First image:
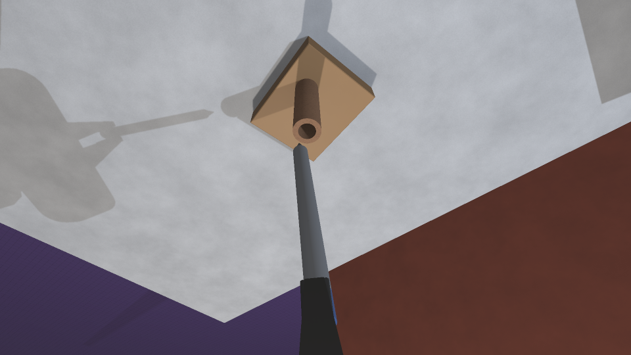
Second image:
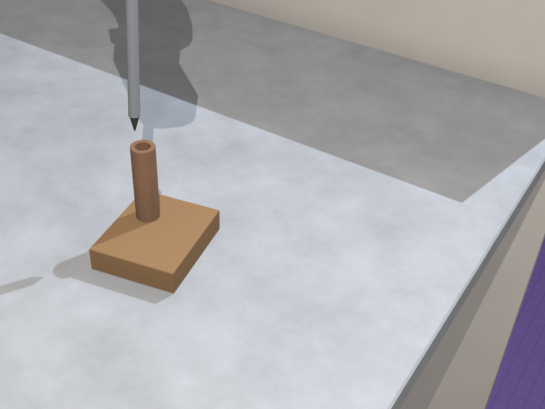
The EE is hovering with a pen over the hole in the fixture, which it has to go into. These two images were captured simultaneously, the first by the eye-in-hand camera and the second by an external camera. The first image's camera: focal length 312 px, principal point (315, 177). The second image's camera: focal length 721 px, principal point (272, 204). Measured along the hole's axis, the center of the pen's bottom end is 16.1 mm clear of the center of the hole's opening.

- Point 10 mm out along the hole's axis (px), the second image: (141, 136)
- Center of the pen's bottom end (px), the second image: (134, 130)
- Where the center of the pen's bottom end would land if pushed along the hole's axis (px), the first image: (299, 131)
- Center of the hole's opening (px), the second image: (142, 146)
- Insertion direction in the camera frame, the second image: [-0.04, 0.80, 0.60]
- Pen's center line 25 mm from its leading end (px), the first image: (301, 160)
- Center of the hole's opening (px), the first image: (307, 131)
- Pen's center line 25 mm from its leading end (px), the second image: (134, 101)
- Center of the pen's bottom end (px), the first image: (299, 143)

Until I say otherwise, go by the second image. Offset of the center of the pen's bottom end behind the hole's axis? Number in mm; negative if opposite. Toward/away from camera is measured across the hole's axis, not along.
-0.6

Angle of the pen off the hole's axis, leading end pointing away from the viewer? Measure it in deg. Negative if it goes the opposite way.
-8.7

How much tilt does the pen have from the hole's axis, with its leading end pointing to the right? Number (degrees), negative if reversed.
-3.1

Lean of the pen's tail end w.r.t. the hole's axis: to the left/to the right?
Right
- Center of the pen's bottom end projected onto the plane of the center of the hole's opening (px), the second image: (136, 147)
